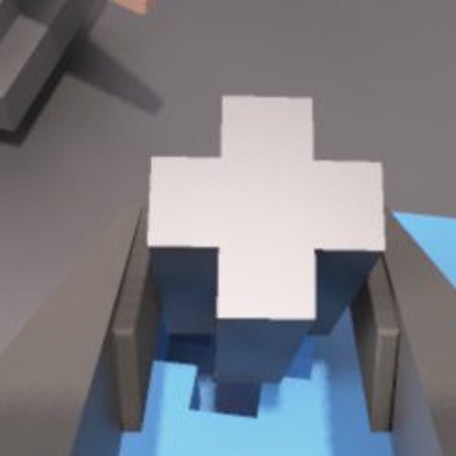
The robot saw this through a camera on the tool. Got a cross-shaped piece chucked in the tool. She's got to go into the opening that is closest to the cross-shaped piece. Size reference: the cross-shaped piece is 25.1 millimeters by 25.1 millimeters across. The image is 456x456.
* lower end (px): (248,303)
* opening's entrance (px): (235,340)
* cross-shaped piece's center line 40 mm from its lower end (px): (263,224)
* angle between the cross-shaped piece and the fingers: 46°
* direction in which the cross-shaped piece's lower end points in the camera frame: [-0.05, 0.32, 0.95]
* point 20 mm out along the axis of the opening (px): (232,275)

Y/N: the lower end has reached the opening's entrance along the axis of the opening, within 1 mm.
no
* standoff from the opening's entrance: 8 mm
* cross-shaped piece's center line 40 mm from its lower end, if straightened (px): (246,136)
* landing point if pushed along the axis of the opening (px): (249,327)

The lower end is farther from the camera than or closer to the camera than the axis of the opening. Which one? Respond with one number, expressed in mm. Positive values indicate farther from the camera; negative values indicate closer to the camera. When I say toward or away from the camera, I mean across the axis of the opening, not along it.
+2

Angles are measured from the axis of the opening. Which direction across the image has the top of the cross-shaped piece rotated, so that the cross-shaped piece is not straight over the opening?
Right

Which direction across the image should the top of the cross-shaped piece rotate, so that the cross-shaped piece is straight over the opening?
Left

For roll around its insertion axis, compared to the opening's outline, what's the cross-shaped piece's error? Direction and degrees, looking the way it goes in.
Counterclockwise 8°

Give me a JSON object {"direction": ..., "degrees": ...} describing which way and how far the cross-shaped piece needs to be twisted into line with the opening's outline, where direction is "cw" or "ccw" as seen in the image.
{"direction": "cw", "degrees": 8}

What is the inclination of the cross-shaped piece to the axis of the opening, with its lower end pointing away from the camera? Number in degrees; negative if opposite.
+17

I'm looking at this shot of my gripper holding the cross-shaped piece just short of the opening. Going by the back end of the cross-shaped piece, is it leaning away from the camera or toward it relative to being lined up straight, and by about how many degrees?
Toward the camera, 17°
